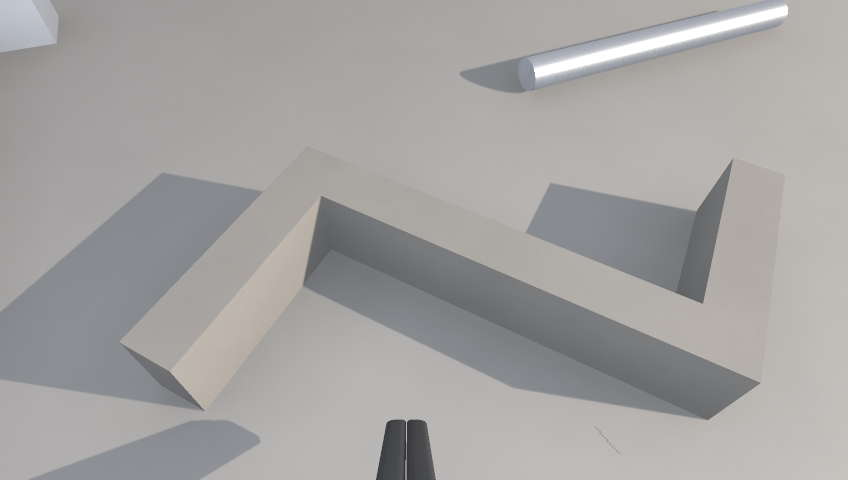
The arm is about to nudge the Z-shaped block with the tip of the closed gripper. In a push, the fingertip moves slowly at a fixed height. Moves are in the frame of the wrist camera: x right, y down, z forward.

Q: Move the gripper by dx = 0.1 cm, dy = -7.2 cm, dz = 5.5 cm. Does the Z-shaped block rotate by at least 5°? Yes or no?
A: Yes

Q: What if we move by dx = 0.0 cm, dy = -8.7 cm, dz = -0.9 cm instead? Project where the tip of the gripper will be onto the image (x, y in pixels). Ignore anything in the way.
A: (405, 91)

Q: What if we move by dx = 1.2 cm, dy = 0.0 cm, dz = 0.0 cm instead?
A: (451, 429)

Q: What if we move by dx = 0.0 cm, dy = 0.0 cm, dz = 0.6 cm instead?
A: (407, 421)
